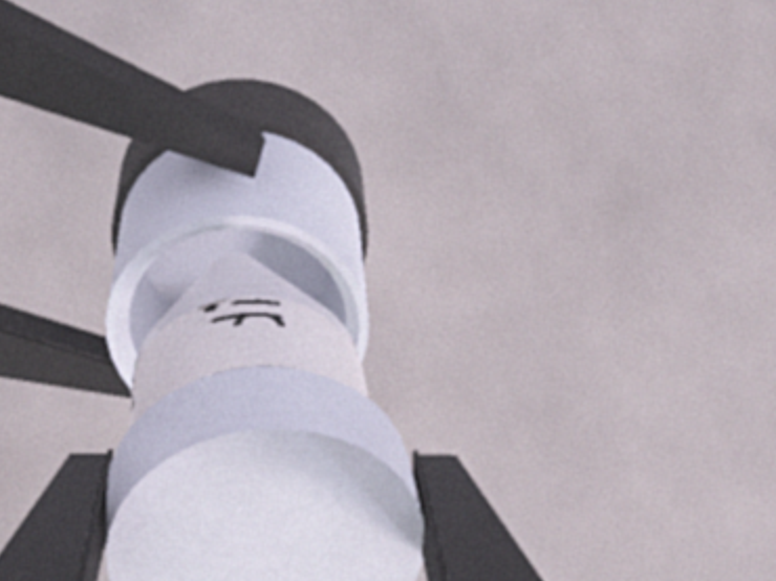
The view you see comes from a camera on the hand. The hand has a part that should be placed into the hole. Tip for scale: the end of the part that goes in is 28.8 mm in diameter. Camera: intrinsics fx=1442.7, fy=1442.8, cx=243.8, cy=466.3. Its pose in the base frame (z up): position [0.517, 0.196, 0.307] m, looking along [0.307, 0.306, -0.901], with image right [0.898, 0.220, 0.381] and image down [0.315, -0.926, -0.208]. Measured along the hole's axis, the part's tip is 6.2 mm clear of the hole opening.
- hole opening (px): (237,331)
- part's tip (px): (234,274)
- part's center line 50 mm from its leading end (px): (261,508)
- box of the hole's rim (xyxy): [128, 236, 346, 418]
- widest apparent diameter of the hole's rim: 219 px
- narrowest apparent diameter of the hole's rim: 182 px
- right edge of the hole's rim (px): (346,334)
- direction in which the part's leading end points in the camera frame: [-0.07, -0.63, 0.78]
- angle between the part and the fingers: 14 degrees
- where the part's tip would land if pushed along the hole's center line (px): (234,251)
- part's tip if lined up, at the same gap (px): (236,355)
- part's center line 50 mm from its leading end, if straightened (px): (226,509)
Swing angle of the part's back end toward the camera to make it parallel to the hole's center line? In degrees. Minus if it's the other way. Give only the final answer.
0
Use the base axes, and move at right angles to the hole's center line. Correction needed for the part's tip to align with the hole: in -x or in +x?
+x
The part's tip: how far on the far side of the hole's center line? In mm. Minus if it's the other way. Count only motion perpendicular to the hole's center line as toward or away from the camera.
-14
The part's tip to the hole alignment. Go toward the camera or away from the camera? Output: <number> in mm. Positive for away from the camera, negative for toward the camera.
14
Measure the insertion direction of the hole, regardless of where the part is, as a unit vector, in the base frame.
[0.05, 0.82, -0.57]
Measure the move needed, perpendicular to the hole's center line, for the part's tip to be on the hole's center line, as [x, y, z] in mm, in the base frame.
[6.2, -7.1, -9.8]
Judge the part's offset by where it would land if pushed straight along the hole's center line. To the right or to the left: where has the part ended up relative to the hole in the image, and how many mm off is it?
To the left, 1 mm
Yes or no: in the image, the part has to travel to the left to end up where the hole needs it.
No
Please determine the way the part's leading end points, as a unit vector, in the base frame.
[-0.02, 0.80, -0.59]
